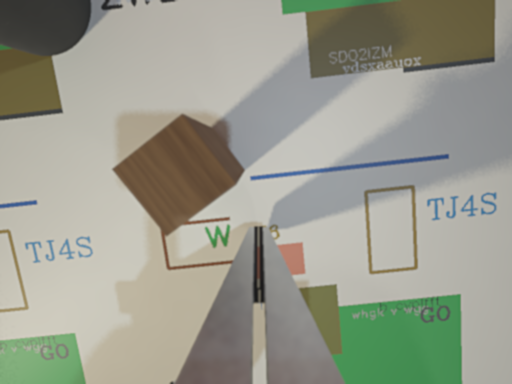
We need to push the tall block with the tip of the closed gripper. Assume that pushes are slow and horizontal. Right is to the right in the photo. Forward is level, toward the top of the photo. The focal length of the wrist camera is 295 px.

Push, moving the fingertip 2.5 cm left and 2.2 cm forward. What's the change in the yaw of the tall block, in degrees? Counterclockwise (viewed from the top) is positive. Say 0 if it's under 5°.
-21

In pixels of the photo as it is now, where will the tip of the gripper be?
(207, 192)
